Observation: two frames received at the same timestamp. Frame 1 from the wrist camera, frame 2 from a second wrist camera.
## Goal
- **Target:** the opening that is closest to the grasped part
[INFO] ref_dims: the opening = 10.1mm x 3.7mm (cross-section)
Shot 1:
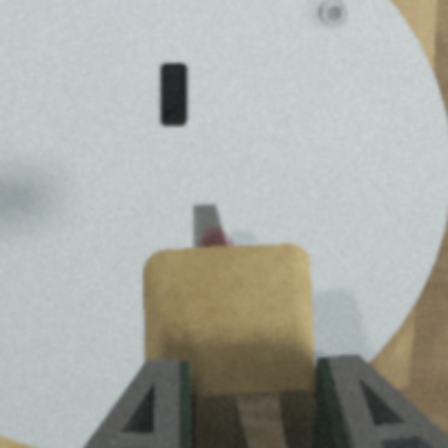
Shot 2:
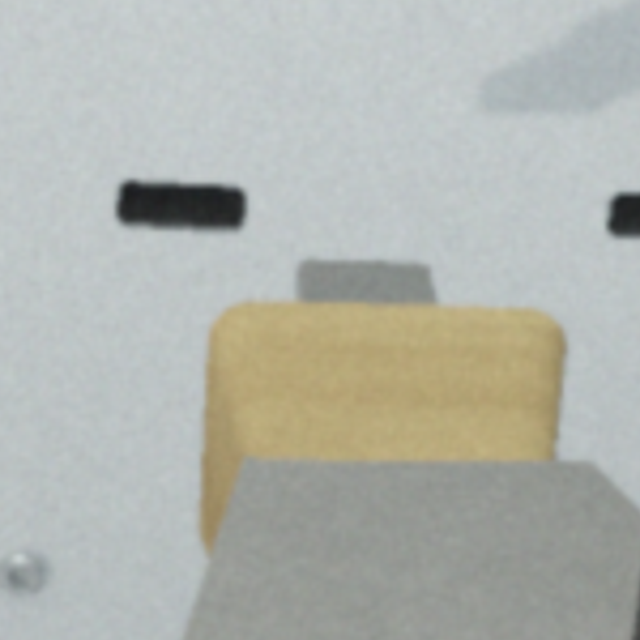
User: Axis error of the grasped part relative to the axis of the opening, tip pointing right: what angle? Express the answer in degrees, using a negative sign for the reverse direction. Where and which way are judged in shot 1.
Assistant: -1

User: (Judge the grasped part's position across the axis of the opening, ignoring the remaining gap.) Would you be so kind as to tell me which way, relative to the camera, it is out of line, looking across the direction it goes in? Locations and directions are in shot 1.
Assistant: Away from the camera

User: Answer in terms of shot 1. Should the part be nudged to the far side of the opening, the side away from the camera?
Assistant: No
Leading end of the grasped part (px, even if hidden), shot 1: (204, 233)
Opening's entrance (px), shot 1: (173, 95)
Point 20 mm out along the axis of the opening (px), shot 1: (182, 141)
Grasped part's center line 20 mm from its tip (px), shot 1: (220, 300)
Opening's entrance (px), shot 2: (181, 206)
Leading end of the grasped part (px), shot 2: (363, 280)
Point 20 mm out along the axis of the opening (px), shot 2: (173, 301)
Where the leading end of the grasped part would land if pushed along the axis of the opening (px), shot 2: (348, 180)
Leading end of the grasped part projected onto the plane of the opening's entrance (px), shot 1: (192, 174)

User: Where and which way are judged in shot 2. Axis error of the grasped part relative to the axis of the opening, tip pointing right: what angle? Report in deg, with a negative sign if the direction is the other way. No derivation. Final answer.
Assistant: 1

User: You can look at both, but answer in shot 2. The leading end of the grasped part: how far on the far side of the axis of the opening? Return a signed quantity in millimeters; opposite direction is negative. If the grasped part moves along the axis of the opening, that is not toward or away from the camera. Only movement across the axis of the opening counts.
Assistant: -2.0

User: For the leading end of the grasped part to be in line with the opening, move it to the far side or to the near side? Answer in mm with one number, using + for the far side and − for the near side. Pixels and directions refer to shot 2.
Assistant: 2.0
